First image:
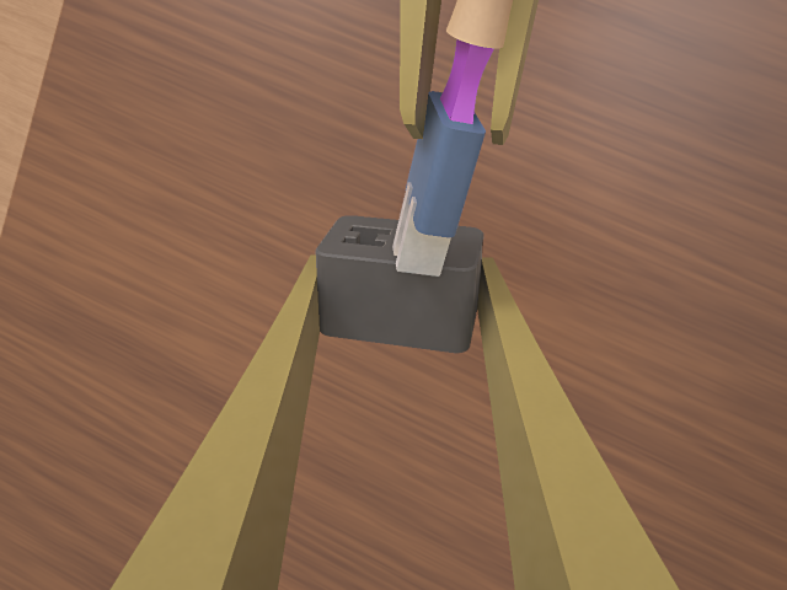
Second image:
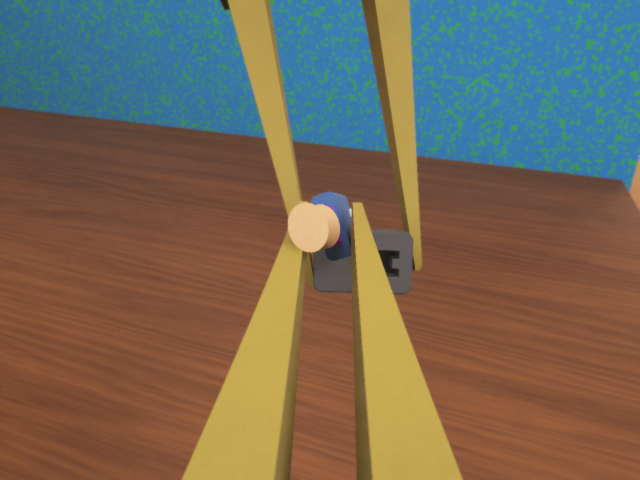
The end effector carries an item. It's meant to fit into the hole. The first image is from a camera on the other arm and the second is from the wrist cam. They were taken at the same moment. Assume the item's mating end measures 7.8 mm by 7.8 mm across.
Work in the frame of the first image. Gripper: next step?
Swing the item's tail end 11.0° left and 3.8° away from the camera, pivoting on its tip. Turn it 18.2° clockwise, as seen from its tail end. Move the item 9.1 mm left and 14.0 mm away from the camera. Then push it straight in.
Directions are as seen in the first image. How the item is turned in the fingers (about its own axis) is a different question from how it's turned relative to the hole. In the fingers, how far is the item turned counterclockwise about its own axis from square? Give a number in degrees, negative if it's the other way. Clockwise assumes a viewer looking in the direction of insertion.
18.1
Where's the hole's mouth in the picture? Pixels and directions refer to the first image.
(367, 235)
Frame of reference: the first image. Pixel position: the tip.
(415, 262)
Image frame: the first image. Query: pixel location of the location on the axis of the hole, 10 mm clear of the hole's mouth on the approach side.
(367, 187)
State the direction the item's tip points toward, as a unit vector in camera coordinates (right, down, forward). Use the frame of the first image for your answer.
[-0.20, 0.82, 0.54]
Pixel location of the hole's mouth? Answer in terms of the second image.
(385, 263)
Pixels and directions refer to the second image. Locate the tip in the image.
(349, 225)
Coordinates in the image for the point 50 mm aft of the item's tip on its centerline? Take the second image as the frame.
(311, 227)
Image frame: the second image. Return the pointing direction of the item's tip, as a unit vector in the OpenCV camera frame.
[0.23, -0.03, 0.97]
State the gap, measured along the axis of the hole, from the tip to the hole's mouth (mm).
1.1 mm
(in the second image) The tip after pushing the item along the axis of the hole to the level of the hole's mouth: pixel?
(349, 225)
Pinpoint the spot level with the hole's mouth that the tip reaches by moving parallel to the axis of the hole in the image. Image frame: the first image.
(415, 268)
